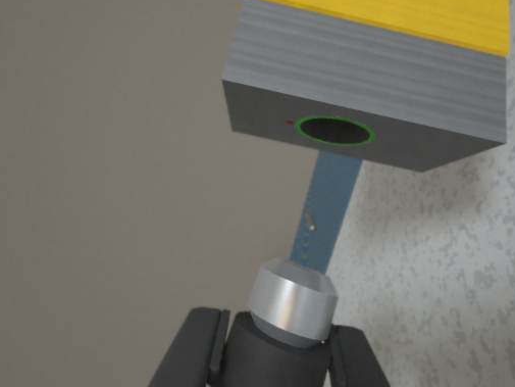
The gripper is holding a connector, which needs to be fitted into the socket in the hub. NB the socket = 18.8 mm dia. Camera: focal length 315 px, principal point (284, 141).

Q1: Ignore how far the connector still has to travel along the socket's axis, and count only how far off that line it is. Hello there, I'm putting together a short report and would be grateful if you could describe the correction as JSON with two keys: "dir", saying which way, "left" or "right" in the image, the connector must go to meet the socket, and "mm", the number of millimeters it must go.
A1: {"dir": "right", "mm": 2.1}

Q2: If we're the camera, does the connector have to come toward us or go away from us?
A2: away from us

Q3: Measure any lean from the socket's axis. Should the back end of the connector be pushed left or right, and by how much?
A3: Right, 8°
